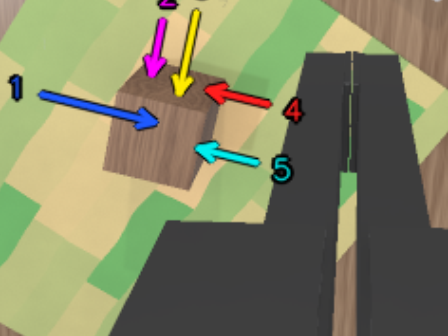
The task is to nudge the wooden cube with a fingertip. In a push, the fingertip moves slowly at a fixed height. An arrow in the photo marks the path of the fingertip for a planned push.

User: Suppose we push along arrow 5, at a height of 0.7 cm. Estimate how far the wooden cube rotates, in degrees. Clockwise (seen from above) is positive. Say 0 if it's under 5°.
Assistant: 20
